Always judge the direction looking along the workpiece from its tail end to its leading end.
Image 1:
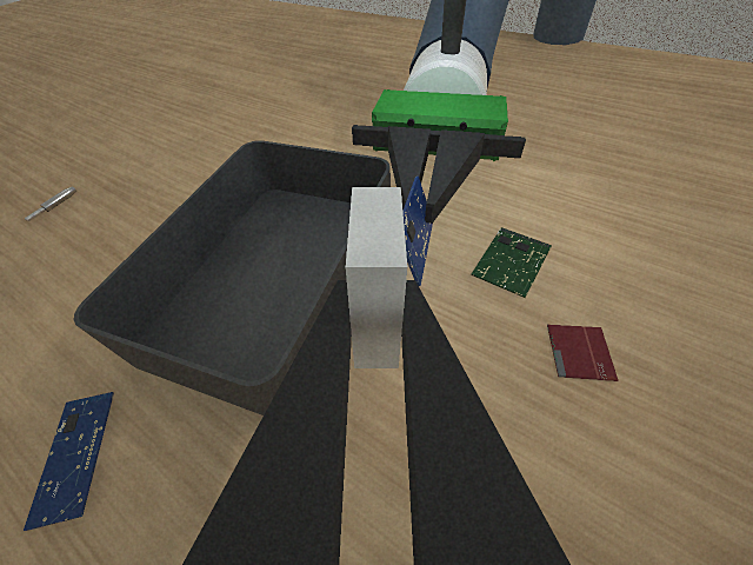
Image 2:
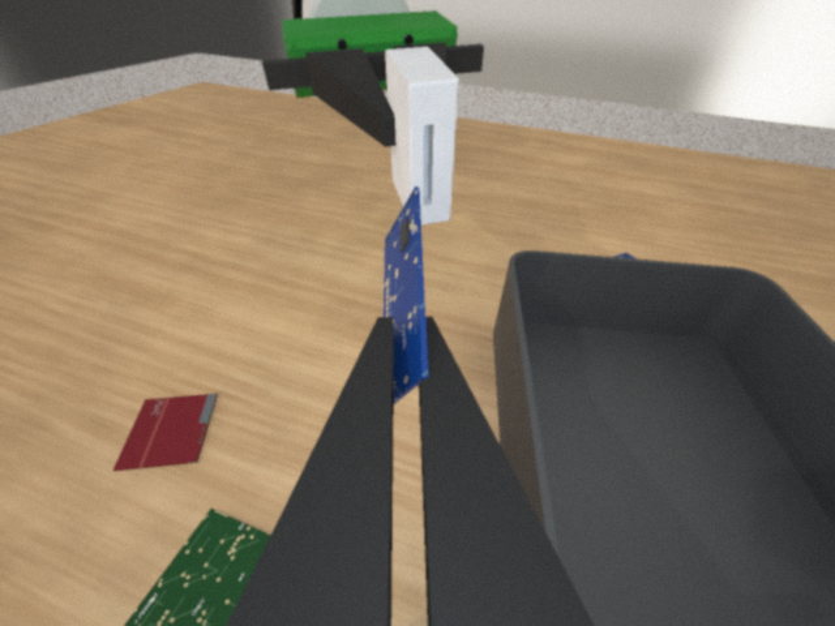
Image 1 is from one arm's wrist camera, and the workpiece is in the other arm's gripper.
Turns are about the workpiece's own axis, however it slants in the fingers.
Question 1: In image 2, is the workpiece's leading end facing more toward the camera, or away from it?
Away
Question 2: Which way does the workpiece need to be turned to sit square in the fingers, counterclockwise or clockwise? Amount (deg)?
Counterclockwise, 24°
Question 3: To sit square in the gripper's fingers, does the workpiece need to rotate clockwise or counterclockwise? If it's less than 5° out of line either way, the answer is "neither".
Counterclockwise
